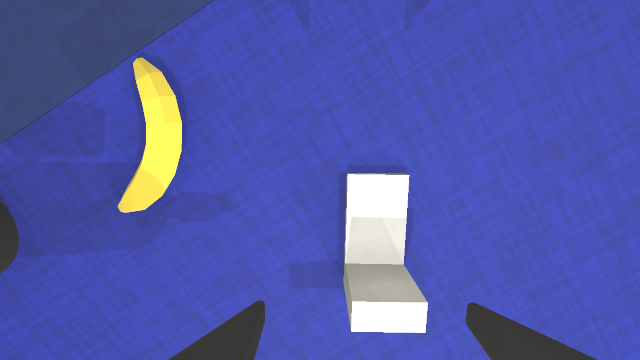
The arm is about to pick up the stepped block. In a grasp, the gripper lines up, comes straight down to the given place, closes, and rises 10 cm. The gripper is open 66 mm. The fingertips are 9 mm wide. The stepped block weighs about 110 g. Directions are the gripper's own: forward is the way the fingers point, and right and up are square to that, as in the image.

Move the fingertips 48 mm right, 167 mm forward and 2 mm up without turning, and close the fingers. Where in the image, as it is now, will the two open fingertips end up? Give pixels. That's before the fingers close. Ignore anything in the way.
[354, 197] and [428, 198]

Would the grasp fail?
Yes
